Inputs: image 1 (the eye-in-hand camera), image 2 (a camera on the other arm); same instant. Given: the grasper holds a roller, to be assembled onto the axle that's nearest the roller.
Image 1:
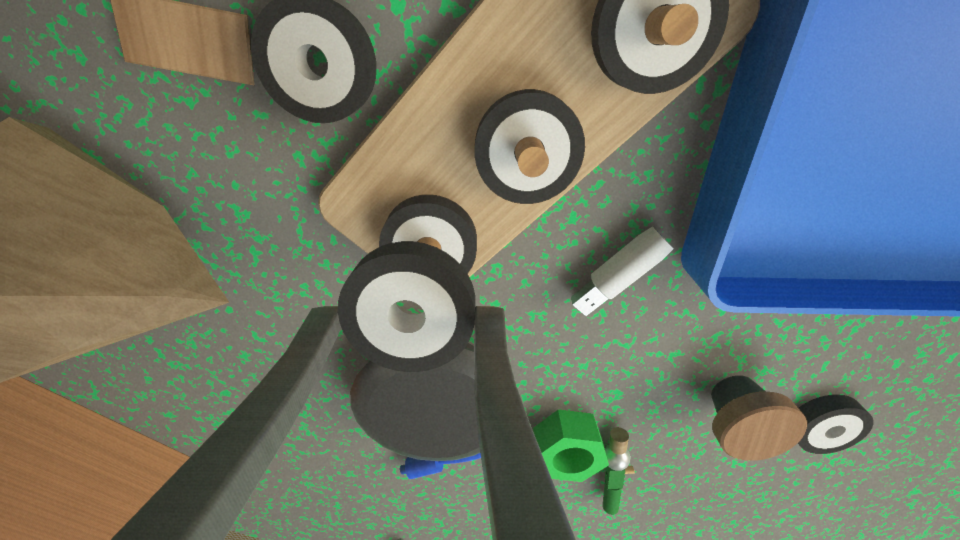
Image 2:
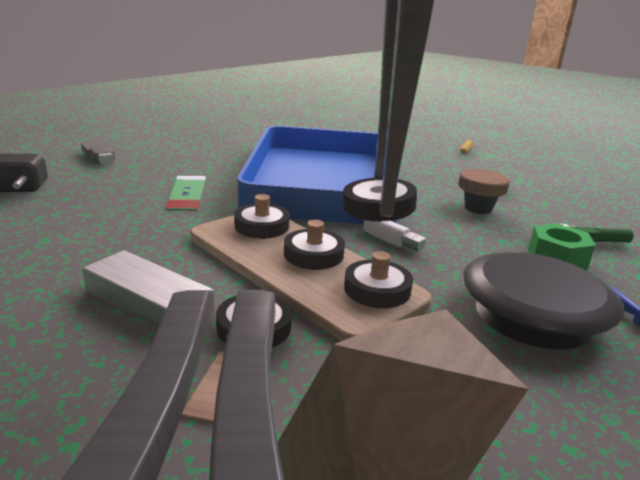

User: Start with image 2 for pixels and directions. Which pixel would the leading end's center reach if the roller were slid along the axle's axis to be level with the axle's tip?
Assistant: [374, 254]
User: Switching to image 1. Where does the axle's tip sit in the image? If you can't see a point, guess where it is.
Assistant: [424, 264]
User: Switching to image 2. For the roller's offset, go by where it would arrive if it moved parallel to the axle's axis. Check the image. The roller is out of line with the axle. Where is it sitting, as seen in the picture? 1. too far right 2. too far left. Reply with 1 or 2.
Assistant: 2
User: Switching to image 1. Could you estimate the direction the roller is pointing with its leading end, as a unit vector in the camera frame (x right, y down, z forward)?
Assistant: [0.00, -0.41, 0.91]
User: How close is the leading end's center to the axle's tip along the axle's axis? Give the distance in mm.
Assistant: 25.0 mm
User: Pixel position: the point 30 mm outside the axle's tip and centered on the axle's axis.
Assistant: [410, 321]
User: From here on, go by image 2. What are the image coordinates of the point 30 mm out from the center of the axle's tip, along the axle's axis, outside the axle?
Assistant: [388, 198]
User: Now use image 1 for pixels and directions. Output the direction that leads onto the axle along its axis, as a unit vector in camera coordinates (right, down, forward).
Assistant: [0.00, -0.50, 0.86]
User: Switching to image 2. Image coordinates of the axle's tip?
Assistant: [381, 255]
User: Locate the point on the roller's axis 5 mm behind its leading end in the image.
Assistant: [379, 197]
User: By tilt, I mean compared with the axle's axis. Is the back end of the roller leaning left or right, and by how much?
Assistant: Left, 6°
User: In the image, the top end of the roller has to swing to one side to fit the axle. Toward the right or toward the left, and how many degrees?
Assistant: Toward the right, 6°
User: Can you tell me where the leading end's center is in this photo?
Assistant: [379, 207]
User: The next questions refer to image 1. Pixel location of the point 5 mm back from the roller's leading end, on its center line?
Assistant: [409, 308]
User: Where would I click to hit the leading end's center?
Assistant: [412, 299]
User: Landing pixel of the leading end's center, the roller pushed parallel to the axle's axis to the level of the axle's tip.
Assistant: [423, 255]
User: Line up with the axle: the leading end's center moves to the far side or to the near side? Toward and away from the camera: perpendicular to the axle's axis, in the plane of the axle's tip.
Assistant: Far side
